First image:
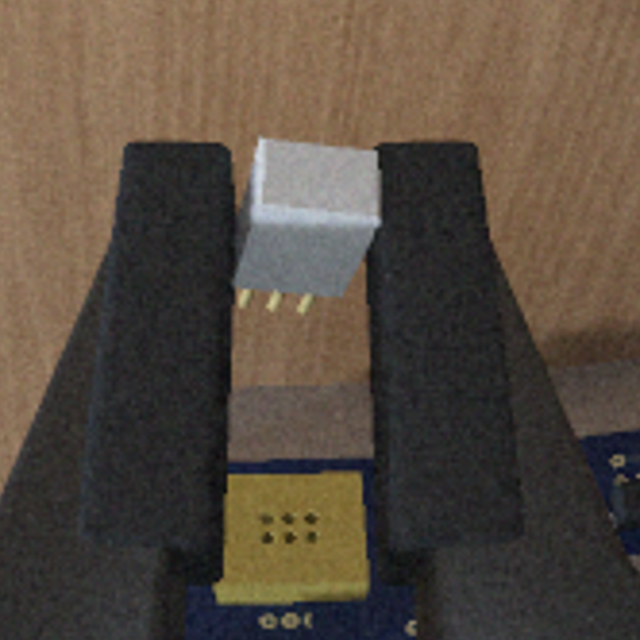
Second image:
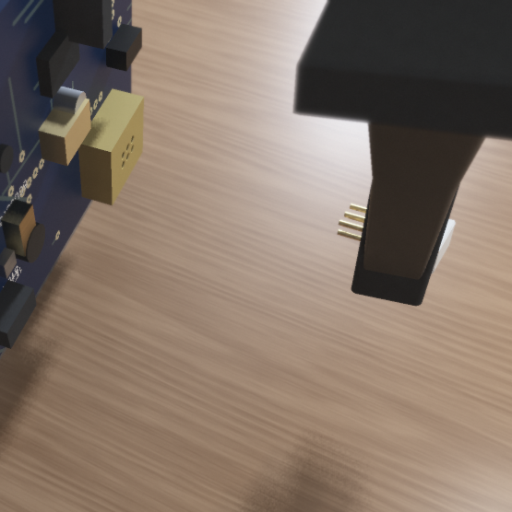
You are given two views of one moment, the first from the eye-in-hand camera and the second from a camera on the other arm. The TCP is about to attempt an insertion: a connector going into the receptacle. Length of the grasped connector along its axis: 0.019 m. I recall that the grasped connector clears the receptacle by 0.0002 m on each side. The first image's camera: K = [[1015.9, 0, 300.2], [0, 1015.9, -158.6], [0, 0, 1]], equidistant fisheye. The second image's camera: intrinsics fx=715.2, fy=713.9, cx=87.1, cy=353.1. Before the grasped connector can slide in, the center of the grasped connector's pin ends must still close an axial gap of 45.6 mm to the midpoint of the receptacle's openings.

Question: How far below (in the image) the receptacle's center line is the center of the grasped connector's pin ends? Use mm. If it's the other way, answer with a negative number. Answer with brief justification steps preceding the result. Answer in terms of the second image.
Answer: Tip at (344, 219), receptacle at (127, 152)
Gap along the axis ≈ 45.6 mm
Pushed straight in, it lands at (128, 160)
Its miss has a component of 7.8 px down in the image
Scale that way ≈ 4.93 px/mm
Offset = 7.8 / 4.93 = 1.6 mm
=> +1.6
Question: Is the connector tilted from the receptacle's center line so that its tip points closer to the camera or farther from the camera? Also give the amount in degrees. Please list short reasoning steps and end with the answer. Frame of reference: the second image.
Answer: If it were straight, the connector would be seen about 91° from end-on
It's seen about 76° from end-on
Its back end leans 91 - 76 = 15° closer to the camera, so its tip points farther from the camera
=> Farther, 15°
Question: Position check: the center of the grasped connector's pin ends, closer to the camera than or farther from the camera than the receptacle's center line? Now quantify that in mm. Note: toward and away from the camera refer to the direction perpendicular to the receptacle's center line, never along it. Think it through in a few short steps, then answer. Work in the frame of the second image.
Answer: The second image: tip at (344, 219), receptacle at (127, 152)
The first image: tip at (274, 293), receptacle at (289, 527)
Let g be the gap along the axis, d the offset away from the second image's camera, and s the offset downward in the second image
s ≈ 1.6 mm
In the second image it looks 44.5 mm out along the axis: 0.96 g + 0.28 d = 44.5
In the first image it looks -0.5 mm across the axis (right is positive): -0.7 d + 0.72 s = -0.5
Solving: g = 45.7 mm, d = 2.4 mm
=> Farther, 2.4 mm
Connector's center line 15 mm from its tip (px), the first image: (309, 205)
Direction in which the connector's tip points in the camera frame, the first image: [-0.19, 0.77, 0.61]
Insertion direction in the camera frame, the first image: [0.01, 0.88, 0.48]
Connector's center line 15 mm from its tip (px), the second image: (422, 241)
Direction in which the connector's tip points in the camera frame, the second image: [-0.80, -0.37, 0.48]
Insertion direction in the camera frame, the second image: [-0.91, -0.32, 0.25]
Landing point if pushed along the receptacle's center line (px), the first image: (284, 507)
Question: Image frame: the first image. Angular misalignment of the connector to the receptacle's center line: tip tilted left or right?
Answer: Left
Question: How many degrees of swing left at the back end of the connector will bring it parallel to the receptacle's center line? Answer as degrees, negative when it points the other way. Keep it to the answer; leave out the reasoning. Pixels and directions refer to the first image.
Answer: +11
